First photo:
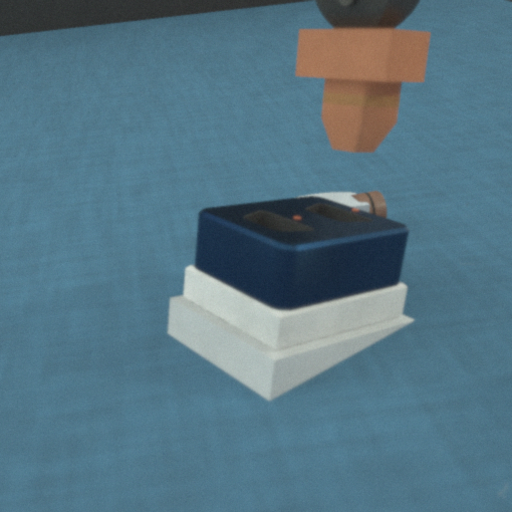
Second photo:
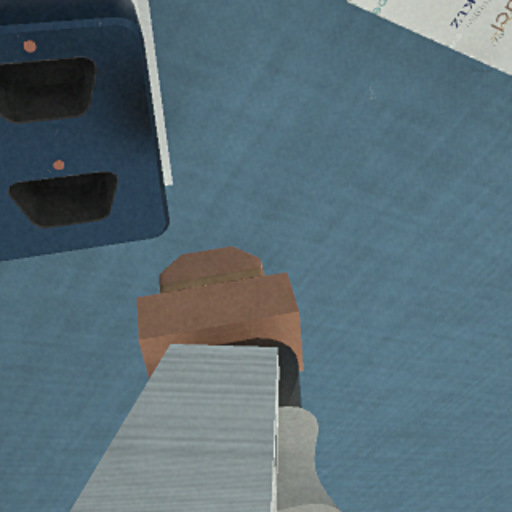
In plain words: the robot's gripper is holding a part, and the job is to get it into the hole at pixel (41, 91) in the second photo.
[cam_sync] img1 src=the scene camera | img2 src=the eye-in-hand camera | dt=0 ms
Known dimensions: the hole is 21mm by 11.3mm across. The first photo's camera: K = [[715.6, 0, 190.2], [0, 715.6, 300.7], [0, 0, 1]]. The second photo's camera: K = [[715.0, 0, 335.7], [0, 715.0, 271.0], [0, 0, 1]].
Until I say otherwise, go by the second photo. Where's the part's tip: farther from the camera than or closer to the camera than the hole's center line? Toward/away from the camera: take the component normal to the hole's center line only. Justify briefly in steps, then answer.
The second photo: tip at [208, 260], hole at [41, 91]
The first photo: tip at [349, 150], hole at [335, 213]
Let g be the gap along the axis, d the offset away from the second photo's camera, and s the offset to the right in the second photo
s ≈ 25.5 mm
In the second photo it looks 28.8 mm out along the axis: 0.41 g + 0.89 d - 0.19 s = 28.8
In the first photo it looks 15.1 mm out along the axis: 0.97 g - 0.18 d - 0.16 s = 15.1
Solving: g = 24.7 mm, d = 26.4 mm
So: Farther
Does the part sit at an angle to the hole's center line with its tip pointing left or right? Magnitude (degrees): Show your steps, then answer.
Tip at [208, 260]
20 mm back along its center line: [220, 329]
If it were straight, that would be at [228, 328]
The difference has a component of 7.3 px left
At about 5.81 px/mm, that's 7.3 / 5.81 = 1.3 mm
Its rear end leans asin(1.3 / 20) = 4° that way, so its tip points right
So: 4° right
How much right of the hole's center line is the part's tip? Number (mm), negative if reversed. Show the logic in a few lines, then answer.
Tip at [208, 260], hole at [41, 91]
Gap along the axis ≈ 24.6 mm
Pushed straight in, it lands at [190, 194]
Its miss has a component of 129.9 px right
Scale that way ≈ 5.09 px/mm
Offset = 129.9 / 5.09 = 25.5 mm
So: +25.5
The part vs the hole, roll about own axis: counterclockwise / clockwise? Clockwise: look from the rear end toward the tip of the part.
Counterclockwise
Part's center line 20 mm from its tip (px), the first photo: [359, 61]
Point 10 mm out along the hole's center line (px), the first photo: [340, 180]
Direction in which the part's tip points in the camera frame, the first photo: [-0.04, 0.95, 0.32]
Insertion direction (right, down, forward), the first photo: [-0.07, 0.93, 0.37]
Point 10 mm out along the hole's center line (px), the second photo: [40, 115]
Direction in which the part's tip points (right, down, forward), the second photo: [-0.24, -0.61, 0.76]
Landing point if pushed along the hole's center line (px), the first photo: [334, 248]
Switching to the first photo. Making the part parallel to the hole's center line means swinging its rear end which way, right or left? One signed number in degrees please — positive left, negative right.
-3
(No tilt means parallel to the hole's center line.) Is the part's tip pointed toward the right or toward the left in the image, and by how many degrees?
Toward the right, 3°
